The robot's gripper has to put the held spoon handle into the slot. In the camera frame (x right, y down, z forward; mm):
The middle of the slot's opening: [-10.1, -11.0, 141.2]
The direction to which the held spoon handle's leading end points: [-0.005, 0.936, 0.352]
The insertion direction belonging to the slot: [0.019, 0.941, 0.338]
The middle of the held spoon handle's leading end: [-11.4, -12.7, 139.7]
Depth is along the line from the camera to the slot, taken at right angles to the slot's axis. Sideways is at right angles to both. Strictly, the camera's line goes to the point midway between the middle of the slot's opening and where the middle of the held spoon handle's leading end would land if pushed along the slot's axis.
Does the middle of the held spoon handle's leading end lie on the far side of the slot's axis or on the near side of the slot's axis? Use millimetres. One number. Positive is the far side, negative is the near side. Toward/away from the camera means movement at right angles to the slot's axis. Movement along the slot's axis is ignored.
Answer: -1

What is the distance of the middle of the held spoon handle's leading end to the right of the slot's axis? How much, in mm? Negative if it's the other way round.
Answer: -1

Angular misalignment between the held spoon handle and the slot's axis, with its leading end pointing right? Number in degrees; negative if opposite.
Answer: -1

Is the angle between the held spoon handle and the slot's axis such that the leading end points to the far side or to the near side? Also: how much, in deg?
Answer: 1 degree to the far side
